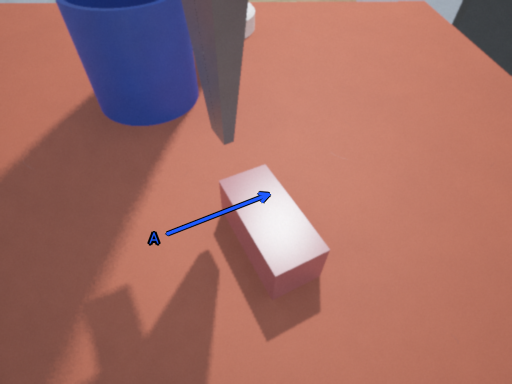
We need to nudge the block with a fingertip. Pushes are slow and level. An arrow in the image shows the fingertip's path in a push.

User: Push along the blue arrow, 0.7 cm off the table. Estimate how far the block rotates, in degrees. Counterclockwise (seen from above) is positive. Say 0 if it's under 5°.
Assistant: -45
